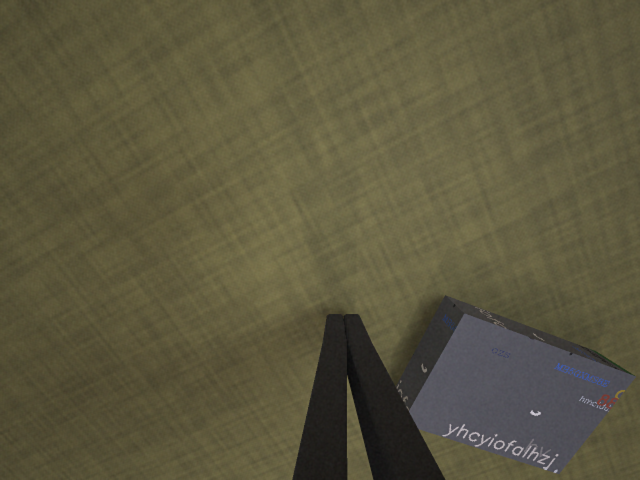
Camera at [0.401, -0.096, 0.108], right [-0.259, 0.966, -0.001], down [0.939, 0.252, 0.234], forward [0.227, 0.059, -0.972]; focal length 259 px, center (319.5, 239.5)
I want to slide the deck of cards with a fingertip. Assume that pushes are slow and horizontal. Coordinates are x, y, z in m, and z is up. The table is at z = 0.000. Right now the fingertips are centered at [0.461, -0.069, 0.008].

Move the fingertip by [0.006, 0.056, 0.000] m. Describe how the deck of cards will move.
It slides along with almost no turn.
